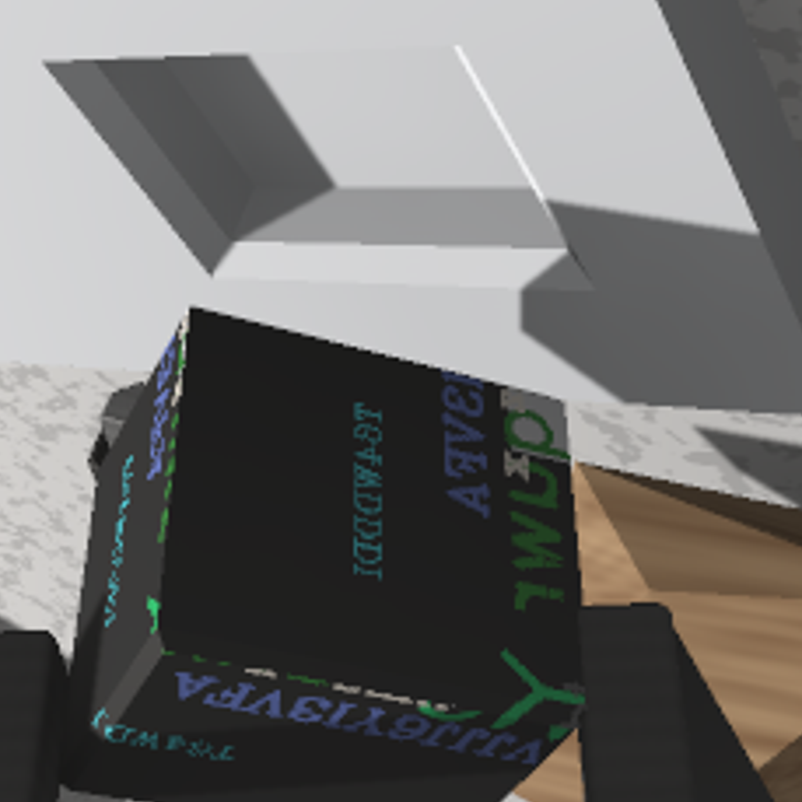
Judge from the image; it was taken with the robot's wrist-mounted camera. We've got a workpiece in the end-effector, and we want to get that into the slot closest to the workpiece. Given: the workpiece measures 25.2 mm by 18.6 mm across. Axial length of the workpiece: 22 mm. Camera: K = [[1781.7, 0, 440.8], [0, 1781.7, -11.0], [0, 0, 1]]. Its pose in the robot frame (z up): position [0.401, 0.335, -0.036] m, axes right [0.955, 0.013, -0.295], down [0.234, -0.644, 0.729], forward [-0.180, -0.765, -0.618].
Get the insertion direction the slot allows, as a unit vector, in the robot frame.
[0.00, 0.00, -1.00]

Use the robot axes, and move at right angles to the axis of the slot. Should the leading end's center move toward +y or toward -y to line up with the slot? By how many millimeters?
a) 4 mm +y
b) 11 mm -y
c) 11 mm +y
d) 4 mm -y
c

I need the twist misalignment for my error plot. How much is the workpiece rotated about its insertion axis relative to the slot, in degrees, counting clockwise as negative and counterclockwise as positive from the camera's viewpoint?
-46°

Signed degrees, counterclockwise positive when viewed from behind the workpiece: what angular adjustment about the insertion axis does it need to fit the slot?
+46

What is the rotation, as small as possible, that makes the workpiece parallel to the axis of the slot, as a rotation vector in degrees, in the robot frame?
[9, -18, 0]

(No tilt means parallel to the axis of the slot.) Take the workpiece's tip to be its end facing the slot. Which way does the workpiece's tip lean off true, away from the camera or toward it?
Away

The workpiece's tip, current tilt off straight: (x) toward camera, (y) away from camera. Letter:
y

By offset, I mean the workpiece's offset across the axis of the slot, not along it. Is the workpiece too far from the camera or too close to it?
Too far from the camera, by 10 mm.

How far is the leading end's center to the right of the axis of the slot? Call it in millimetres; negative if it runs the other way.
7

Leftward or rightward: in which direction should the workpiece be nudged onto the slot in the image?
Leftward

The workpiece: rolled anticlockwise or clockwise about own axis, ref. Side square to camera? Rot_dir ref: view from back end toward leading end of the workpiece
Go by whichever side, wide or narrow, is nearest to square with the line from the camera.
clockwise

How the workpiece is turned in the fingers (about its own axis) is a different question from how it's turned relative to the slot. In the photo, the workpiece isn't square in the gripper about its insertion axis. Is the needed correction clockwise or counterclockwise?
Counterclockwise

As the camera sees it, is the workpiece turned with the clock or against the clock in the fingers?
with
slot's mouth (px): [319, 176]
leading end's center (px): [327, 426]
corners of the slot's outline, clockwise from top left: [79, 80], [442, 68], [559, 273], [220, 262]
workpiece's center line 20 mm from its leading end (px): [319, 725]
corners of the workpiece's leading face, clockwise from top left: [198, 307], [547, 395], [439, 530], [113, 457]
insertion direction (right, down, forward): [0.30, -0.73, 0.62]
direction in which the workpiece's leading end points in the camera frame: [-0.02, -0.66, 0.75]

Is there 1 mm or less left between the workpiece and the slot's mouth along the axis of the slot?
no
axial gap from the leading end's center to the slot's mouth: 11 mm
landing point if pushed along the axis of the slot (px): [381, 284]
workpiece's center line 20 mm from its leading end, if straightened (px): [212, 729]
